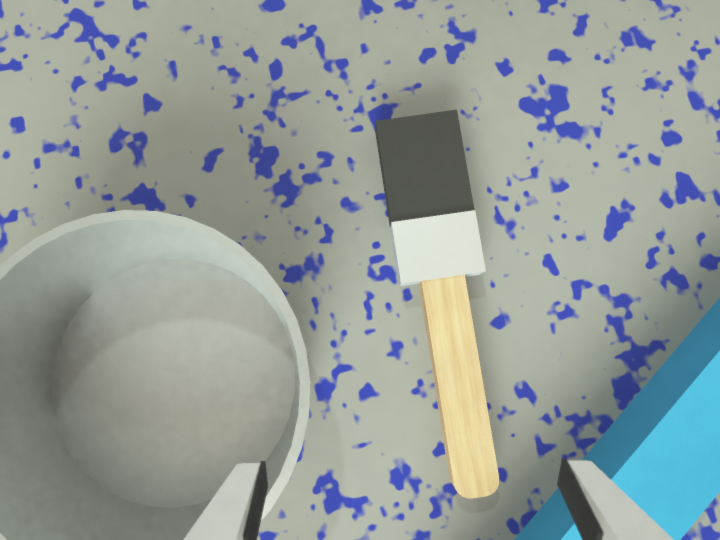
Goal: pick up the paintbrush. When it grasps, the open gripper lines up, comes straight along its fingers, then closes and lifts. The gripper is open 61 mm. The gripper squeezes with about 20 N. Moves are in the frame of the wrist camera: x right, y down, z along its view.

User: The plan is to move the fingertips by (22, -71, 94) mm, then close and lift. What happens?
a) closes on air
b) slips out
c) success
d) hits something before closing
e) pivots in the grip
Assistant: a
